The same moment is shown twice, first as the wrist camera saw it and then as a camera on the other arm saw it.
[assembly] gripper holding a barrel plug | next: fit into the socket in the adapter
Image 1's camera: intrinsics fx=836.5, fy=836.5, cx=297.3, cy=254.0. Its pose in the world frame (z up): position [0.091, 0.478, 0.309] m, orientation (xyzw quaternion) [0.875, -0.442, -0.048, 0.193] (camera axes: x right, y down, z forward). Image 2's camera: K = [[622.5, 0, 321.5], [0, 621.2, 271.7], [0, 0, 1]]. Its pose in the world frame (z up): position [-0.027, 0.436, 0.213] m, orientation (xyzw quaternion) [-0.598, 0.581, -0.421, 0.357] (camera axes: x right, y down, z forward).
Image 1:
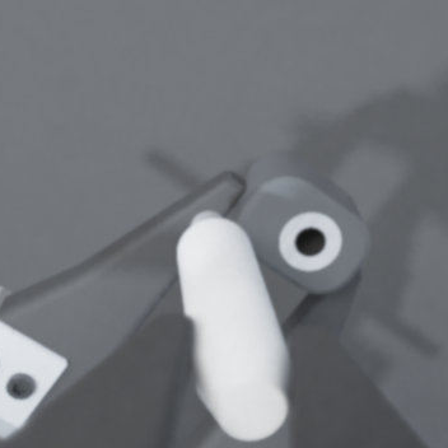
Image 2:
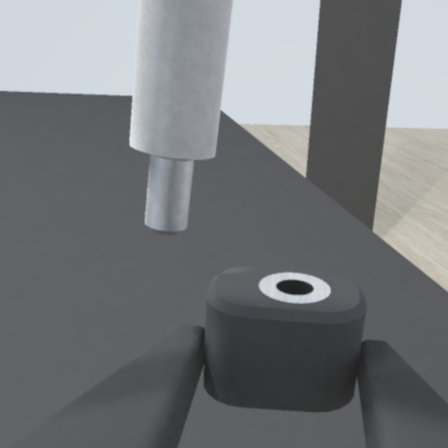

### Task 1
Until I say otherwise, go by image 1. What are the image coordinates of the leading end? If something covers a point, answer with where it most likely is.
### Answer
(208, 225)
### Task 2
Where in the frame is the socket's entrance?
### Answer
(310, 242)
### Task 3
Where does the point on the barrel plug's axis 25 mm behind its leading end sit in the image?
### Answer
(224, 294)
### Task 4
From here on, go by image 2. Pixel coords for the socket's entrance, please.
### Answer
(294, 287)
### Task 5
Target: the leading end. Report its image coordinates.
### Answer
(165, 230)
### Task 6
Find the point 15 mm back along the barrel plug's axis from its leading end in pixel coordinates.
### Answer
(176, 117)
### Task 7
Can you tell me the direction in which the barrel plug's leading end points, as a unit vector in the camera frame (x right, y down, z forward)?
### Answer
[-0.17, 0.92, 0.34]
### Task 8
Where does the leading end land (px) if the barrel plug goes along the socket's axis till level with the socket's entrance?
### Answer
(165, 291)
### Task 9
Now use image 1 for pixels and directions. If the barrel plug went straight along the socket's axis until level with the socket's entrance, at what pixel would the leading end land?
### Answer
(208, 206)
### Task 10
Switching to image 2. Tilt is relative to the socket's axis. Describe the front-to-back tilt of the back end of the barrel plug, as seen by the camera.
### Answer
Leaning away from the camera
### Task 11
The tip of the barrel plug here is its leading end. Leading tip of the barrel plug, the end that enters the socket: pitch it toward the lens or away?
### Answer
Away
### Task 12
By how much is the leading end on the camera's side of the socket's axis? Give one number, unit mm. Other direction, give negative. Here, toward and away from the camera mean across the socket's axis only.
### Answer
+3.4
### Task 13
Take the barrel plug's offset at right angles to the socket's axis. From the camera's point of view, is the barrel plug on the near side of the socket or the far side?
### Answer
The near side.
